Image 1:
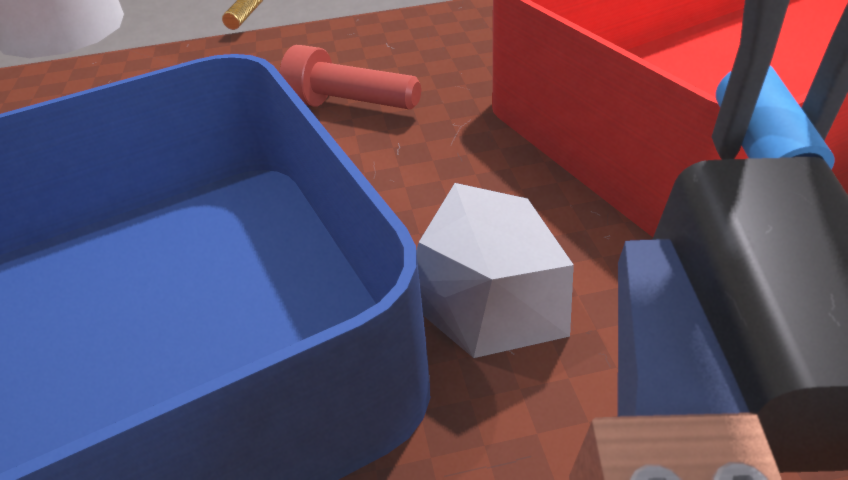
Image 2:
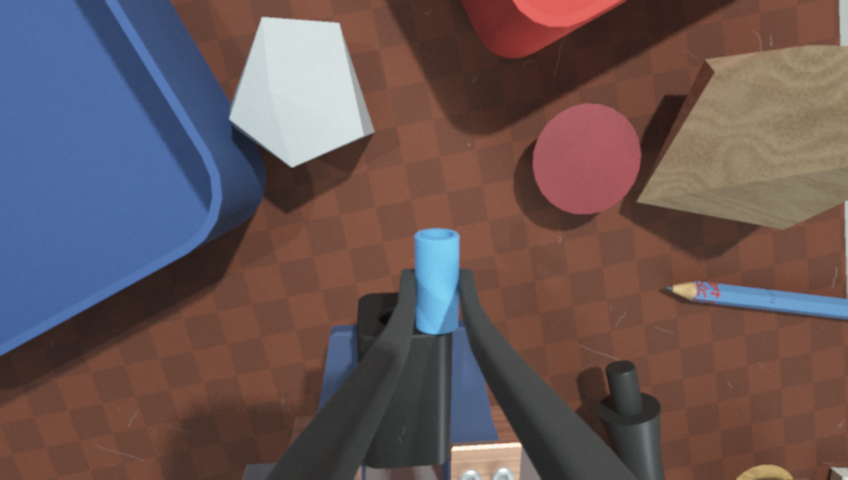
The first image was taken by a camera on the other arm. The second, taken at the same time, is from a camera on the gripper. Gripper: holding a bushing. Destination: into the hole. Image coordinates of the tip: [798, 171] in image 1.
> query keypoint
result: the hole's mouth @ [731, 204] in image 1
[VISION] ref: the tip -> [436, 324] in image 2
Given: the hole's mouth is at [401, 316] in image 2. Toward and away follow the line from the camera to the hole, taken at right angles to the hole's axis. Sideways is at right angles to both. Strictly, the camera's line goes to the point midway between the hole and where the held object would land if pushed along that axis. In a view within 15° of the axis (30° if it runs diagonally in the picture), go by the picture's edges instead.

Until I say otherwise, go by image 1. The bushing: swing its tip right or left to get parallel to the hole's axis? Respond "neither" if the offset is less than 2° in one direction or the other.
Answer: neither
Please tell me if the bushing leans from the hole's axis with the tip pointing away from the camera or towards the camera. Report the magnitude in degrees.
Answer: towards, 0.5°
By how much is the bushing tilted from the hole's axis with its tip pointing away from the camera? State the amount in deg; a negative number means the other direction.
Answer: -0.5
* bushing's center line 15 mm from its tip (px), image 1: [756, 105]
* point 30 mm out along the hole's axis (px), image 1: [673, 80]
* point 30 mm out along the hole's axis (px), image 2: [398, 183]
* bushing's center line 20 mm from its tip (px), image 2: [436, 234]
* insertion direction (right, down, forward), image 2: [0.00, 0.95, 0.33]
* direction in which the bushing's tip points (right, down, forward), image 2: [0.01, 0.95, 0.31]
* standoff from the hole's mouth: 1 mm
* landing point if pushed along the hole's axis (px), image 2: [436, 326]
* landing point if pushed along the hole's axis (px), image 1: [800, 174]
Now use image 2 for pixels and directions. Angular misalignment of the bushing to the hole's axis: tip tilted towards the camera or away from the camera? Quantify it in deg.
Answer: towards, 0.9°
